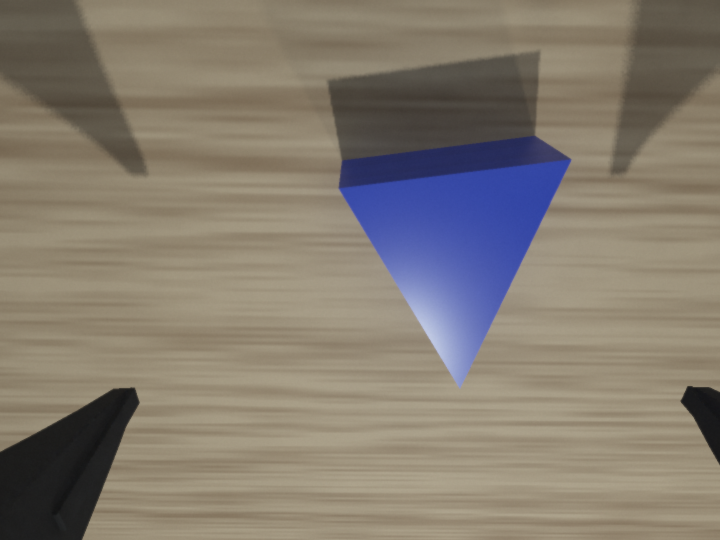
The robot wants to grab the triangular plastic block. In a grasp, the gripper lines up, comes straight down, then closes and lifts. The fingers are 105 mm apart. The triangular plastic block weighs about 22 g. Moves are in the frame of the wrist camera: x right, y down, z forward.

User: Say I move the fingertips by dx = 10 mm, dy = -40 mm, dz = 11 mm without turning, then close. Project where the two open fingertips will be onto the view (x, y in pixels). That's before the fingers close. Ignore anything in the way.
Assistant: (210, 194) and (694, 193)

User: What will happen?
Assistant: It's held firmly, and lifts cleanly.

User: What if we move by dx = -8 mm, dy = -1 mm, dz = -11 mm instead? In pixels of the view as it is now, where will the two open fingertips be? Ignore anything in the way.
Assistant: (55, 409) and (681, 407)

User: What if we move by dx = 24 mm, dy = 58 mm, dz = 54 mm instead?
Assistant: (299, 533) and (636, 532)

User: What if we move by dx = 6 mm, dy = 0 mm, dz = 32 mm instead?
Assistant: (218, 361) and (618, 360)

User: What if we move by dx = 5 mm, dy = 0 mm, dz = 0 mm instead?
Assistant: (164, 394) and (709, 393)
